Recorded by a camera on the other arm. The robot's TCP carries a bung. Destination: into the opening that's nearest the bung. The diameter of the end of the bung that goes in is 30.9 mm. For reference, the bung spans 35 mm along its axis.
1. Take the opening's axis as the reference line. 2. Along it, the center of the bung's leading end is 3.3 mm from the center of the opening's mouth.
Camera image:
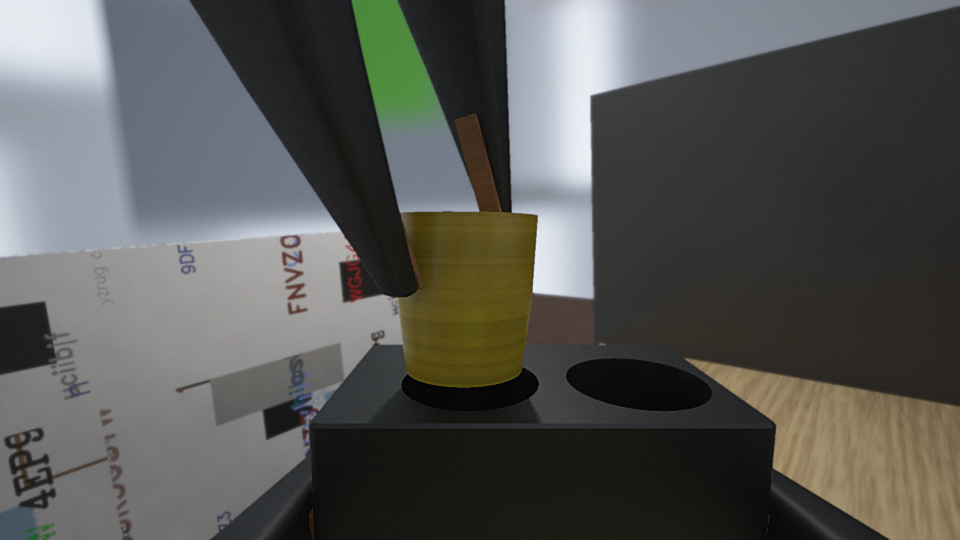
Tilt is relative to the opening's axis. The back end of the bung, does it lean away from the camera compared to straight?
Yes

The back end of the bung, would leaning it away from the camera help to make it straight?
No

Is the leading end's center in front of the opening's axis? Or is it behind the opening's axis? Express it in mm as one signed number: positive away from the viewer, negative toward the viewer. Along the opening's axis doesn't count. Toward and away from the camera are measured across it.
-0.3

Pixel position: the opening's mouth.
[470, 380]

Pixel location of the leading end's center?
[464, 367]

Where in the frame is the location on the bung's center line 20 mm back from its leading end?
[464, 281]

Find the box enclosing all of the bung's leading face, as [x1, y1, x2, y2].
[406, 352, 521, 387]

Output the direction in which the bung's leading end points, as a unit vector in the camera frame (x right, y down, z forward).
[-0.01, 1.00, 0.08]

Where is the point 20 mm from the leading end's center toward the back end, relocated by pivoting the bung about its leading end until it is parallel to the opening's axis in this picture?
[463, 281]

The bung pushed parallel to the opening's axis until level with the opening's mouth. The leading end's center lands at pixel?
[464, 381]

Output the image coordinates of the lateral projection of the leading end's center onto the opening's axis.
[470, 366]

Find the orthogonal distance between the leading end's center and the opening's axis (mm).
1.4
